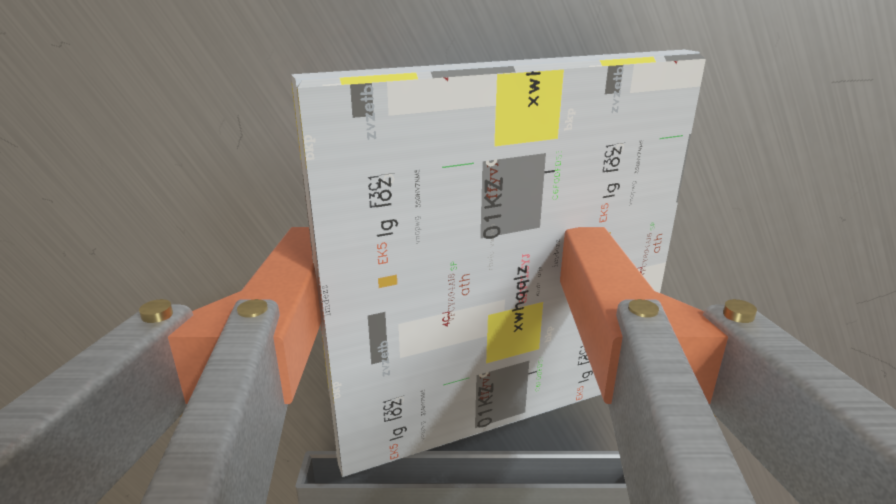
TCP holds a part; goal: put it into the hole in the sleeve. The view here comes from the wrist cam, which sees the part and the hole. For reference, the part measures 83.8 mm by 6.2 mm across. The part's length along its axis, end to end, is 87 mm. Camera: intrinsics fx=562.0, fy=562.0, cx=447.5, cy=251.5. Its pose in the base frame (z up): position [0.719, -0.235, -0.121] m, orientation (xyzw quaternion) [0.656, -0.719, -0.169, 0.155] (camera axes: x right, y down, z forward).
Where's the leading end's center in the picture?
[502, 419]
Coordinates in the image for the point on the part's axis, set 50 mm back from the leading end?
[512, 242]
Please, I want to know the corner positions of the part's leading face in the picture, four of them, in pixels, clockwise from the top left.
[340, 462], [628, 373], [638, 382], [344, 476]
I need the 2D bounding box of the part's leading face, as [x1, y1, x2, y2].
[340, 373, 638, 476]
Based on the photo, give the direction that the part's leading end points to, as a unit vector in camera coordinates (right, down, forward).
[0.00, 0.89, 0.45]
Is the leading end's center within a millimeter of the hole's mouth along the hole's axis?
No
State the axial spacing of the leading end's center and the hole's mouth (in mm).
11.0 mm
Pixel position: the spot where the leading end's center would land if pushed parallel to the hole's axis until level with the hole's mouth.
[500, 450]
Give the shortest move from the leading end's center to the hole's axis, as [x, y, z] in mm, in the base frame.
[0.6, 6.6, 6.0]
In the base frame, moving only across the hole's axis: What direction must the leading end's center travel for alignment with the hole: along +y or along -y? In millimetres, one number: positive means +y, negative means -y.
6.6
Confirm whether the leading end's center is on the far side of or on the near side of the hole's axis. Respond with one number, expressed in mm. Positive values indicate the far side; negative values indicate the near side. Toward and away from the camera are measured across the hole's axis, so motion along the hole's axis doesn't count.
6.6
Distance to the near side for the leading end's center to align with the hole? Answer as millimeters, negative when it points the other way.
6.6
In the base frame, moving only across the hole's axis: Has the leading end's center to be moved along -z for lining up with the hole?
No
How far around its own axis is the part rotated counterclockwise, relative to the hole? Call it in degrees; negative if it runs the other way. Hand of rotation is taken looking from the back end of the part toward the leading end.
23
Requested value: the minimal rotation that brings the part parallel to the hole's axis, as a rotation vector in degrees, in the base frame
[0, 0, 0]
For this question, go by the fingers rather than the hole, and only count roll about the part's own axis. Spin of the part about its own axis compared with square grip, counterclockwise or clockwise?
Counterclockwise
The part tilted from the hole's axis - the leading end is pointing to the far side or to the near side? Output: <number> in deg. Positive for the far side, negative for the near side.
0
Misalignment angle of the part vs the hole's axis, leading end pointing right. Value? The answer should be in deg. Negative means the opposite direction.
0
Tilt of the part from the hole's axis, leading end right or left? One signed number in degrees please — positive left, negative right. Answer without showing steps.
0
